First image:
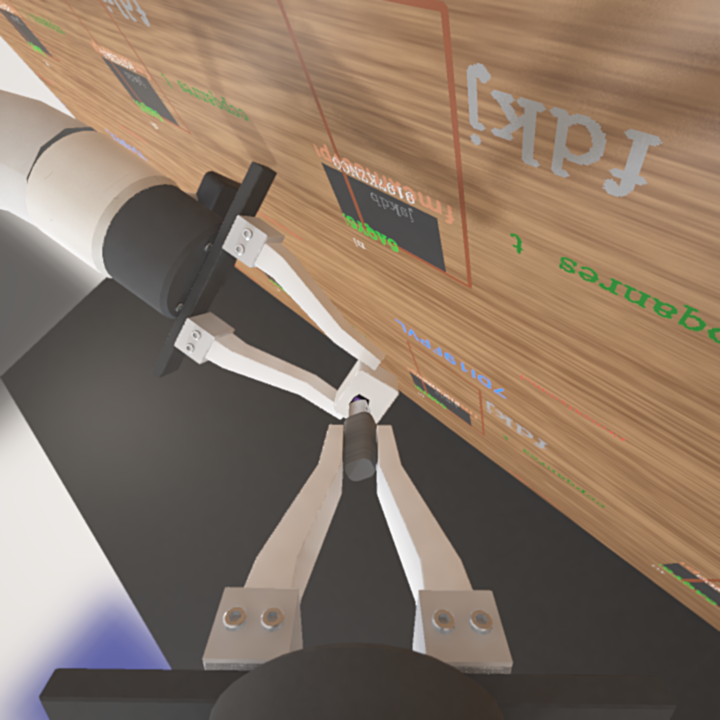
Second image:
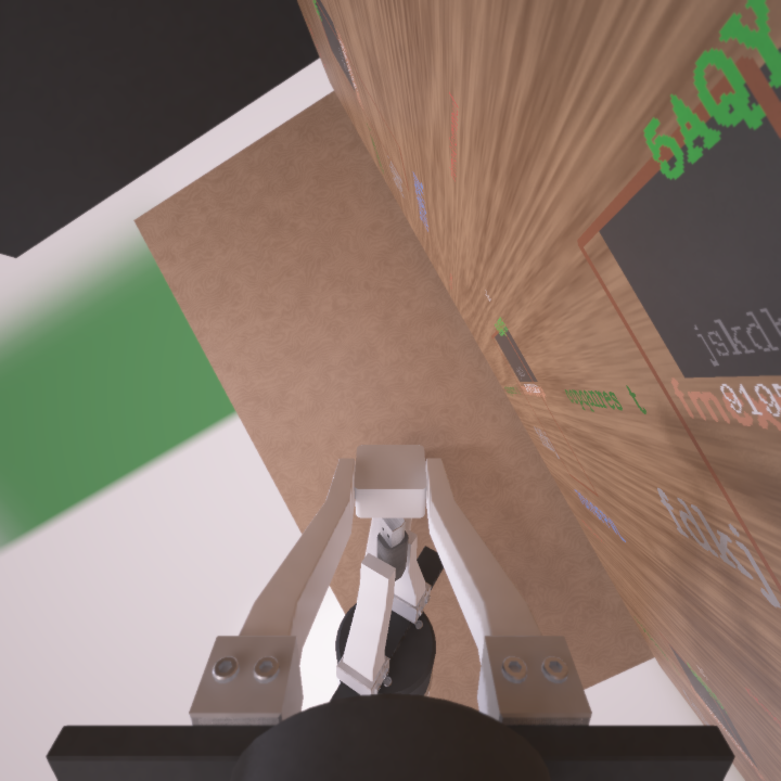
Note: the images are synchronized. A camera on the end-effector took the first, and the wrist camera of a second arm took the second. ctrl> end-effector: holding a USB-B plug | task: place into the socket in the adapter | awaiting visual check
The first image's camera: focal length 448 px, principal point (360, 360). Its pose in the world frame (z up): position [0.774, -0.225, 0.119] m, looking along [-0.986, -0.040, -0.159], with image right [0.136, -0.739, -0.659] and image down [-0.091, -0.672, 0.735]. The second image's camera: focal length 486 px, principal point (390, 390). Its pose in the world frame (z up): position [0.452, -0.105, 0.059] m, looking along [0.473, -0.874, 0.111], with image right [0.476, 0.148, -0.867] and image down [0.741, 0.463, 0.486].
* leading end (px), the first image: (360, 407)
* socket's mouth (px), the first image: (360, 402)
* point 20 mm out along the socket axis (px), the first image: (357, 424)
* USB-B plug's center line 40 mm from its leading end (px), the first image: (359, 466)
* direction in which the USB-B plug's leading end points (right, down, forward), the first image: [0.01, -0.42, 0.91]
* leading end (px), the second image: (393, 519)
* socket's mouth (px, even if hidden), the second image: (385, 498)
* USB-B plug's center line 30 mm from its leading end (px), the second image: (391, 559)
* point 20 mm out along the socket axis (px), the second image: (385, 530)
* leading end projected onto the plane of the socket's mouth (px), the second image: (393, 500)
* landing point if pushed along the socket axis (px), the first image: (361, 396)
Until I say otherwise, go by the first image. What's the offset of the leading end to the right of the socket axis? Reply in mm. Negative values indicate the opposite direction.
+0.4
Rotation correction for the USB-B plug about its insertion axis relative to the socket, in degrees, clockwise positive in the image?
-34
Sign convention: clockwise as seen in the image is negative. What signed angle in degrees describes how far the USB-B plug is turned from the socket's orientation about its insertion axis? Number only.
-34
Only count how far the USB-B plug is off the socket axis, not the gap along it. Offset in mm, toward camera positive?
3.4 mm
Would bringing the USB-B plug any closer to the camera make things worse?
Yes
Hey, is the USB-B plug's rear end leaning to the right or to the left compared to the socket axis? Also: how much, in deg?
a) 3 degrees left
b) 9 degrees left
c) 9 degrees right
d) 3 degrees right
d
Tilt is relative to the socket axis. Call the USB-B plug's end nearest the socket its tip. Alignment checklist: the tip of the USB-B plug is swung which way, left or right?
left
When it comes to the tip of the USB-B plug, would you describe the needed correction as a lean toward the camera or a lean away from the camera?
Away
